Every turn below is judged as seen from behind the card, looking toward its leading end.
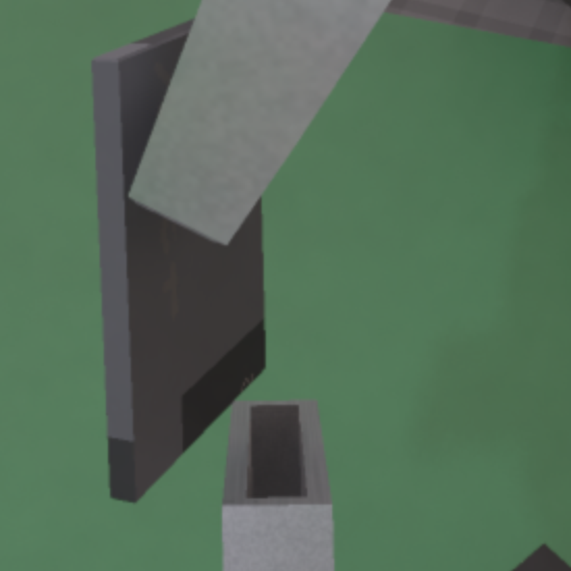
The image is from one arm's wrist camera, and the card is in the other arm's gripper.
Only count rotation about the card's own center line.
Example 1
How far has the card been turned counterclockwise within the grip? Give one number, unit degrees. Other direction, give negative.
-20
